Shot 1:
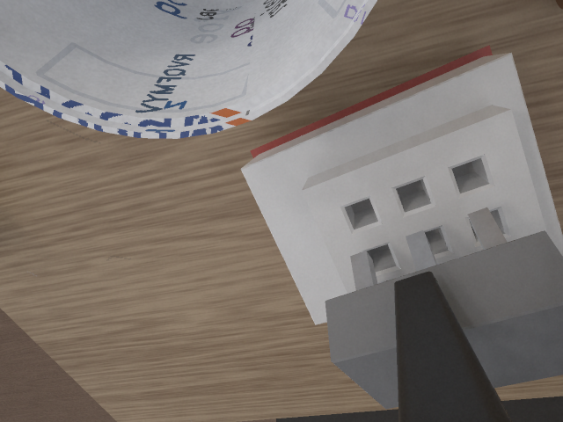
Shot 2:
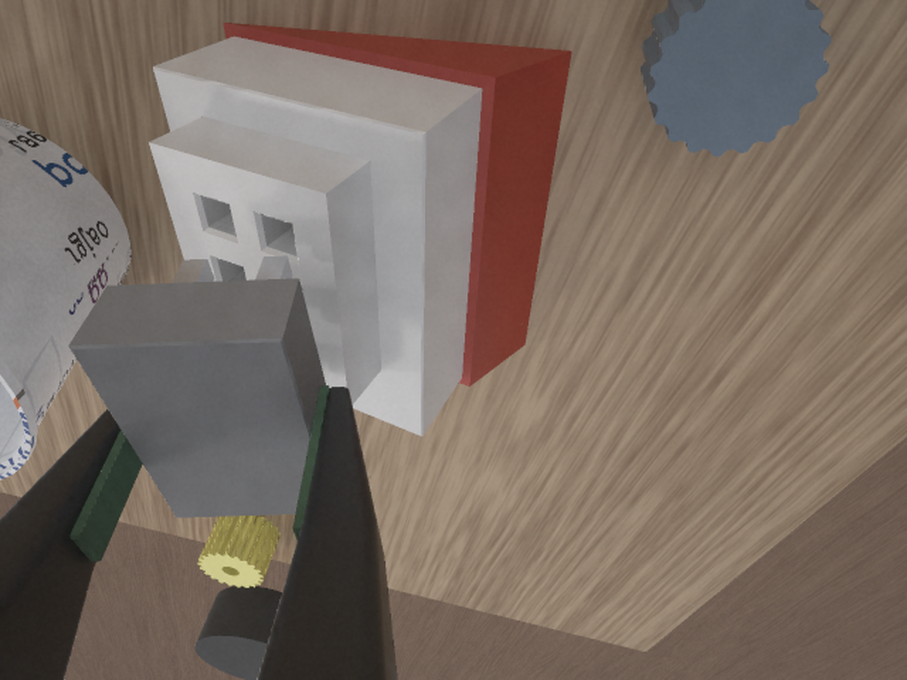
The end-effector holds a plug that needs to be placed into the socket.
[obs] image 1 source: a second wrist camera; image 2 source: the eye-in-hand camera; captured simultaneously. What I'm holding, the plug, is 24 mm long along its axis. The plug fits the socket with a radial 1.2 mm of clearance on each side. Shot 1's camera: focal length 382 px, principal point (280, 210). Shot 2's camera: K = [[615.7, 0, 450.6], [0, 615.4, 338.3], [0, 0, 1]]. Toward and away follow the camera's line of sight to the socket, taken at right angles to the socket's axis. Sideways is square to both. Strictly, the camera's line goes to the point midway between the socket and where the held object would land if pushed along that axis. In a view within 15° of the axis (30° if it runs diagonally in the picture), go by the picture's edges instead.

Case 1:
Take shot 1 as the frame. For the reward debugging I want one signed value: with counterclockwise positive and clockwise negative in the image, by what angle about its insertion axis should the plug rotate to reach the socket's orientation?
-4°
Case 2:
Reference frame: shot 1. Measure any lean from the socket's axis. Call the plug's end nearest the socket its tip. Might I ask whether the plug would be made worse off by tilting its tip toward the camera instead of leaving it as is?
Yes
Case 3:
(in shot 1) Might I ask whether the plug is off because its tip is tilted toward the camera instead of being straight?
Yes
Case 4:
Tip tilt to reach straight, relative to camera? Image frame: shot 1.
27° away from the camera.
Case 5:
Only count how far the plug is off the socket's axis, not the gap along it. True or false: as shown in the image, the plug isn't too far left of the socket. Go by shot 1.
False
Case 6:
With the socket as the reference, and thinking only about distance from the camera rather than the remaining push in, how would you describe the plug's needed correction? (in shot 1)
Closer to the camera
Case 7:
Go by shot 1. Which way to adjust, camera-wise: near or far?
Near.
